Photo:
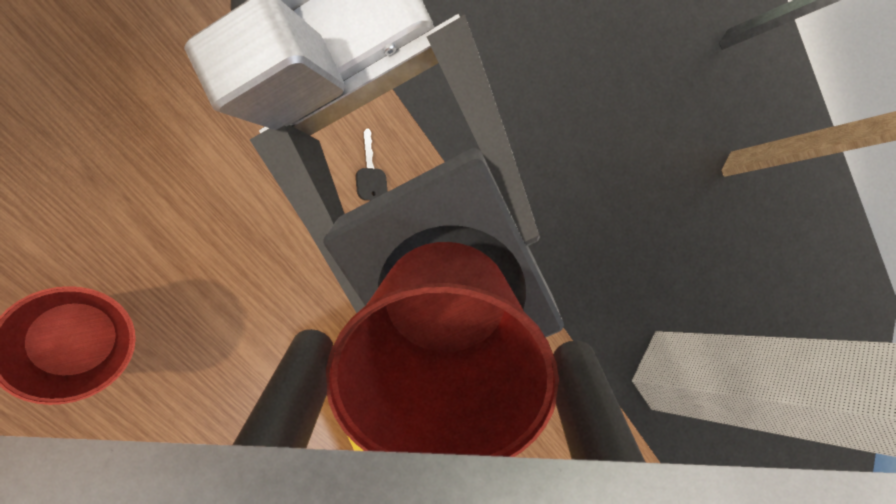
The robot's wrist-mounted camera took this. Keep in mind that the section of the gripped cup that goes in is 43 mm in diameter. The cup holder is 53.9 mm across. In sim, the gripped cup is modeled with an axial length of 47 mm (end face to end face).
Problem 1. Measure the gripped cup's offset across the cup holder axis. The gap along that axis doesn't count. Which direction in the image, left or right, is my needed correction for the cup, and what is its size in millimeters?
Right, 2.0 mm
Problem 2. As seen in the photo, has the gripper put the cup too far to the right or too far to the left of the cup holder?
It has put it too far to the left.
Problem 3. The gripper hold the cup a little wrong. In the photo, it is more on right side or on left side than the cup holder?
Left side
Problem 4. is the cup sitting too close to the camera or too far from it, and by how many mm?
too close to the camera, 2.8 mm
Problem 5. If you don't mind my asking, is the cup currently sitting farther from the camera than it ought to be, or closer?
closer
